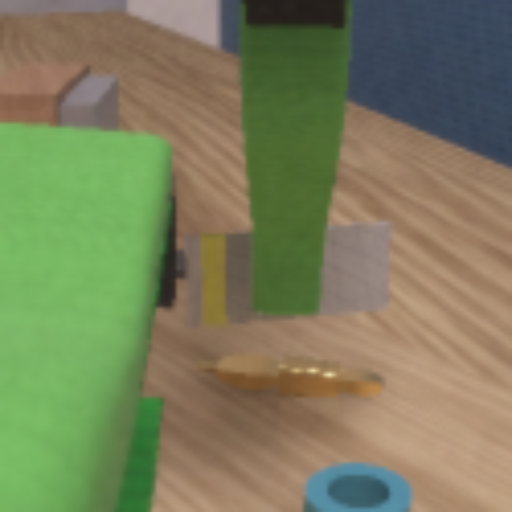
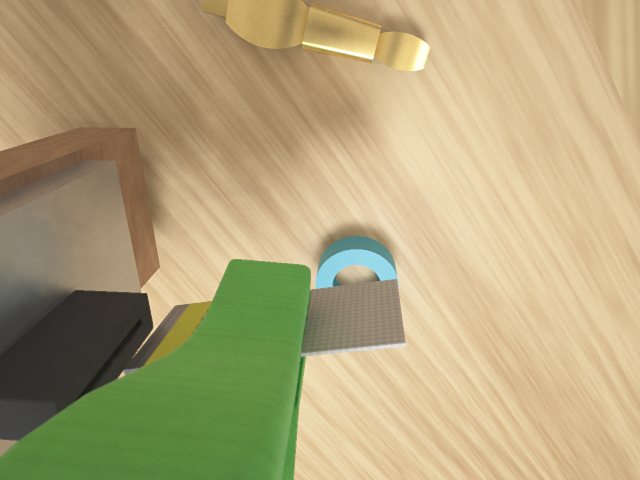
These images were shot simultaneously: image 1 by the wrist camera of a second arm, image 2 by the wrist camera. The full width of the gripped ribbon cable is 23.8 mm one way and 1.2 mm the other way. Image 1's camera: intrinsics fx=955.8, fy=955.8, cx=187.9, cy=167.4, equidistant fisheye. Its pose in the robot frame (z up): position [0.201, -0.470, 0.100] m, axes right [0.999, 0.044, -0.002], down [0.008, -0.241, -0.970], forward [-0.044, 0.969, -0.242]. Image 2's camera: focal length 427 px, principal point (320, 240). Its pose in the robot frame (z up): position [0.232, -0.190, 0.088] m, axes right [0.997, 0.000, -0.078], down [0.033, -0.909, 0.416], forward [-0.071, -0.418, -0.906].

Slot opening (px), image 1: (174, 241)
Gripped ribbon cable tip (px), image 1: (185, 282)
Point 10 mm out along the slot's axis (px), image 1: (214, 241)
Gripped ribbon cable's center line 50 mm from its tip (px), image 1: (376, 267)
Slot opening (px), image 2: (114, 357)
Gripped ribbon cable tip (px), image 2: (152, 336)
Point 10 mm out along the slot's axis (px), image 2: (164, 360)
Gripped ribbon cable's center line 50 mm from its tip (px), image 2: (383, 310)
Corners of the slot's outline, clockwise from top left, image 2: (141, 317), (143, 323), (78, 409), (75, 401)
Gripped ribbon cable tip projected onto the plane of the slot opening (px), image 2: (139, 335)
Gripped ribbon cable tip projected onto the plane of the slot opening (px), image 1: (173, 282)
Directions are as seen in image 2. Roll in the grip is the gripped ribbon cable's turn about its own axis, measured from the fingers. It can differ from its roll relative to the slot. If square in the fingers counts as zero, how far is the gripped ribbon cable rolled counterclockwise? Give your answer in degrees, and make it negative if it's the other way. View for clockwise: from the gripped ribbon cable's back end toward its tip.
-12
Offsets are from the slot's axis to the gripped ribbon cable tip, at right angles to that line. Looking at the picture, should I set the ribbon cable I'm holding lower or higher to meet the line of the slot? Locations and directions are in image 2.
lower
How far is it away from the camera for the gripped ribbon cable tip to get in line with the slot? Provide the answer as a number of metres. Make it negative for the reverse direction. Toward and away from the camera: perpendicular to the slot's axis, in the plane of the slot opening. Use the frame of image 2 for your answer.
-0.0091
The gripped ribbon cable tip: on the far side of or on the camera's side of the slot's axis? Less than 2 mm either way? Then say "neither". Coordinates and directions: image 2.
Far side
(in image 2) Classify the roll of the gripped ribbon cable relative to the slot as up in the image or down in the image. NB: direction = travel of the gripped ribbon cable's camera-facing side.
Up
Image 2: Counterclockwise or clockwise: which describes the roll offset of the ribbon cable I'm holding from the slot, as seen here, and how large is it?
Clockwise, 3°.
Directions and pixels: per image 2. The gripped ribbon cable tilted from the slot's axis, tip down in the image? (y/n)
Yes
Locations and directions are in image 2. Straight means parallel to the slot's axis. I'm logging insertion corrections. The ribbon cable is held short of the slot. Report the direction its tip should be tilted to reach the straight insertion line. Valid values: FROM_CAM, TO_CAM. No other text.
TO_CAM
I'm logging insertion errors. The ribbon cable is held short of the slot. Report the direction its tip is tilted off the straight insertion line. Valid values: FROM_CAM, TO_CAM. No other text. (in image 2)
FROM_CAM
